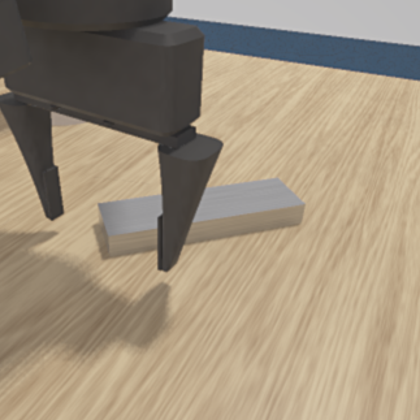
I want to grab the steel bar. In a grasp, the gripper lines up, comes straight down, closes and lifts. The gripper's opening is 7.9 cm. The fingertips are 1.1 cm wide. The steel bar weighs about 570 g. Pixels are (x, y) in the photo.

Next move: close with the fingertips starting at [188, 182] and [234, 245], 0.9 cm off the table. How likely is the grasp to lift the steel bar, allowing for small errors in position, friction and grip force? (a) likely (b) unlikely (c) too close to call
a
